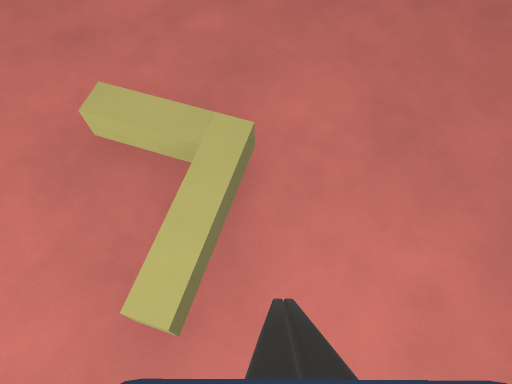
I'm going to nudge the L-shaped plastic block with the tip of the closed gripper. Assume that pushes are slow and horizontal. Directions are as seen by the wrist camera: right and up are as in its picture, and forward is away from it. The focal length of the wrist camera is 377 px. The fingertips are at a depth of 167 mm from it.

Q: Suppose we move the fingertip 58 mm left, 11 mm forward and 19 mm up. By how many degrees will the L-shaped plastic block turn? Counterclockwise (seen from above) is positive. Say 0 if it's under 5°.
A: -17

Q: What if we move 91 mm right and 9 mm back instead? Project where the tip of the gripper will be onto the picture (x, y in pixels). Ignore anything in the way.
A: [503, 312]

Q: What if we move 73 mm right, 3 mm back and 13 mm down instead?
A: [450, 337]

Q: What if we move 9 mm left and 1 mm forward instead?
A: [261, 304]

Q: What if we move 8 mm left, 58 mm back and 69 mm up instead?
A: [269, 127]
